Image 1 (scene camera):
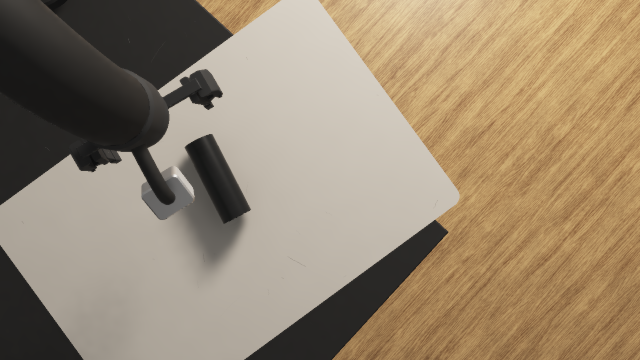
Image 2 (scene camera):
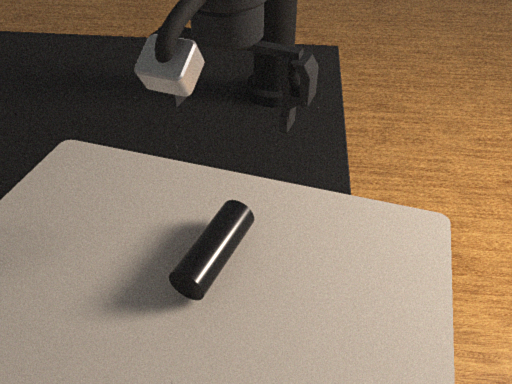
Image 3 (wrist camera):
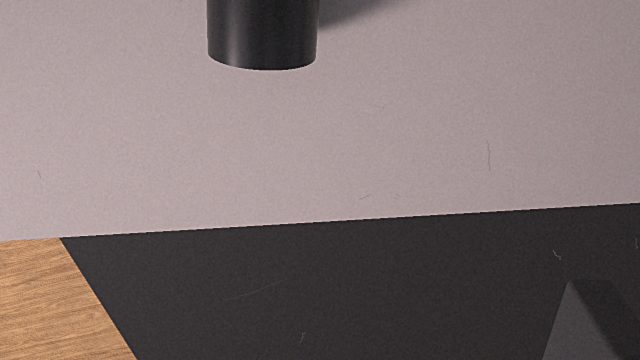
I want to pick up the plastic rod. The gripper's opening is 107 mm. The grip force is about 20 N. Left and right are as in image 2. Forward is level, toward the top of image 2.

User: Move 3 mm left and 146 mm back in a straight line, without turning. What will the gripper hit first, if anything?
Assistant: Nothing
